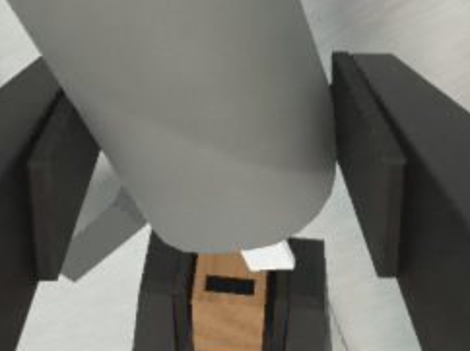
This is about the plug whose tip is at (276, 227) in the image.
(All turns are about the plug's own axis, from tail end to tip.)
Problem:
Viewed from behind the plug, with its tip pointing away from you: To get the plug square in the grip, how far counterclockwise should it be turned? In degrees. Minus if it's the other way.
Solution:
+8.9
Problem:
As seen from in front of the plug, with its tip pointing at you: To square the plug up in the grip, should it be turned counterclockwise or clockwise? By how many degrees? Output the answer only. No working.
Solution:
clockwise, 8.9°
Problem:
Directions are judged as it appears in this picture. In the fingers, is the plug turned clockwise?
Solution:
yes
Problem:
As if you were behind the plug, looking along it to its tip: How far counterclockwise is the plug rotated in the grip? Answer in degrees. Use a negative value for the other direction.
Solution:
-8.9
